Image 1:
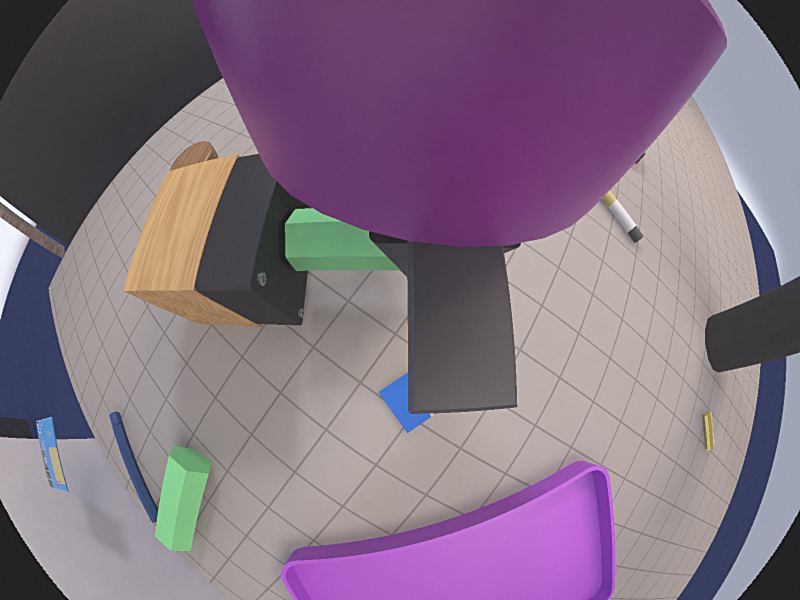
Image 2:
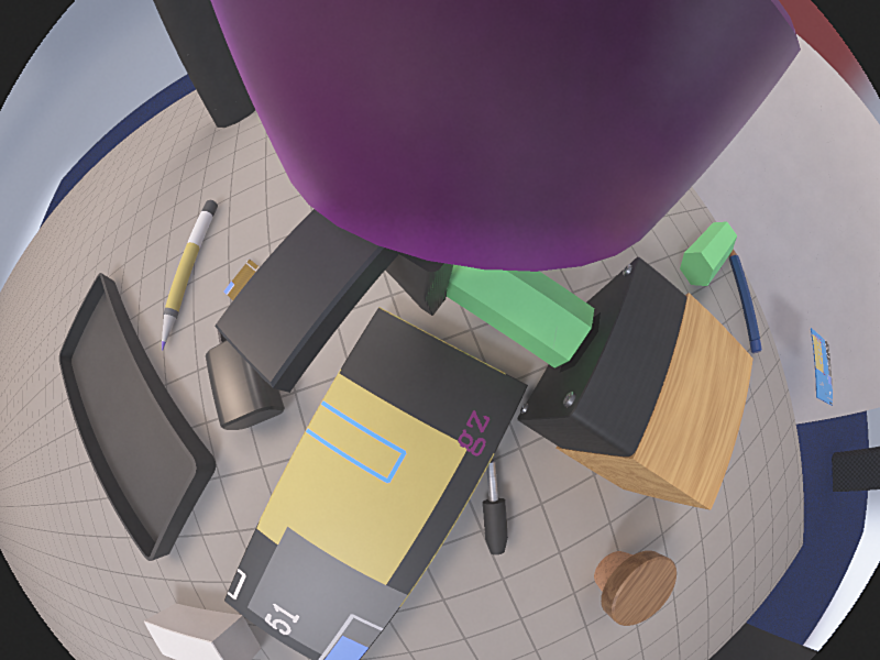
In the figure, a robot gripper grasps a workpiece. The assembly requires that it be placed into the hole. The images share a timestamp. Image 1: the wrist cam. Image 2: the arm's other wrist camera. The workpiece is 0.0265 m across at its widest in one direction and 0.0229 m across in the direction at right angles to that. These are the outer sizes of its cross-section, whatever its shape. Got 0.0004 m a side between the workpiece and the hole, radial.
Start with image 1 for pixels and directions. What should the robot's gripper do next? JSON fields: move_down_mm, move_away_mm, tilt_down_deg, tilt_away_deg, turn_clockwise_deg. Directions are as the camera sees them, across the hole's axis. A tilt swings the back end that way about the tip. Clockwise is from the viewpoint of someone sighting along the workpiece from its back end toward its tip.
{"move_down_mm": 0.0, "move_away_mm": 0.1, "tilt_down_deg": 0, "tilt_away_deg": 0, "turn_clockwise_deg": 0}
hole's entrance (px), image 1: x=289, y=240
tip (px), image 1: x=295, y=240
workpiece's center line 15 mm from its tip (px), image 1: x=328, y=239
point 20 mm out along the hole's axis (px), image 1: x=334, y=239
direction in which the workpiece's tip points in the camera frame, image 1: [-1.00, -0.01, -0.03]
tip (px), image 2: x=574, y=338
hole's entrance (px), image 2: x=580, y=342
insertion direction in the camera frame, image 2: [0.82, 0.55, -0.14]
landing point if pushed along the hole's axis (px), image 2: x=580, y=342
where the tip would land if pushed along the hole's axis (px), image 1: x=289, y=240
